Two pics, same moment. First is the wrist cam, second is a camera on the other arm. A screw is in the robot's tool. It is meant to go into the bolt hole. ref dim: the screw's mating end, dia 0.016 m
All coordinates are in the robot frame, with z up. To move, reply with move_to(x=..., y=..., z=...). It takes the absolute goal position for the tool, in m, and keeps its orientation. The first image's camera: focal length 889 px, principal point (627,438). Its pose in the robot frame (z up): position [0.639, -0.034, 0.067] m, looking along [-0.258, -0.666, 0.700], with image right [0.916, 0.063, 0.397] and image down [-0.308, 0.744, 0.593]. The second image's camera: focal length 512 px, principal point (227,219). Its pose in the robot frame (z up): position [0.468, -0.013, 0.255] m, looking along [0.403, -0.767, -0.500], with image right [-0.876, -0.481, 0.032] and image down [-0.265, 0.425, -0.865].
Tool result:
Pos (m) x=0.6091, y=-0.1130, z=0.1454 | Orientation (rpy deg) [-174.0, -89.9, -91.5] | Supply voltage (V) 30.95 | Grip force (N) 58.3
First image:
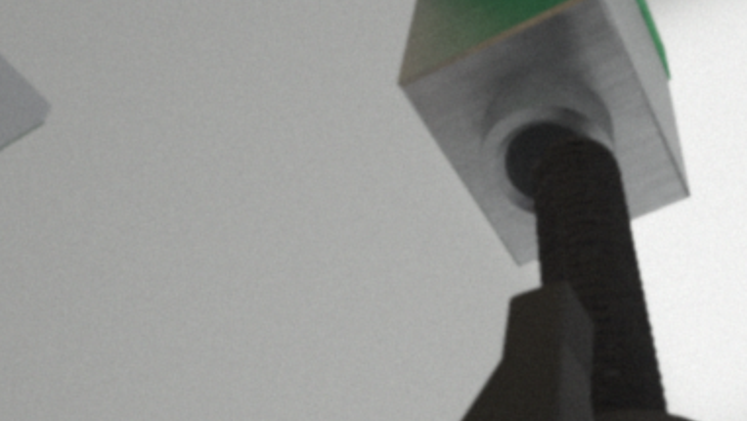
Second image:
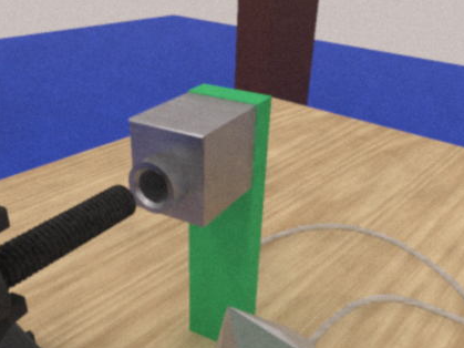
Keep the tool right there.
move_to(x=0.6091, y=-0.1130, z=0.1454)
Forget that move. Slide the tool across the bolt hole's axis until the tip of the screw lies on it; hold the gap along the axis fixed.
move_to(x=0.6021, y=-0.1130, z=0.1484)
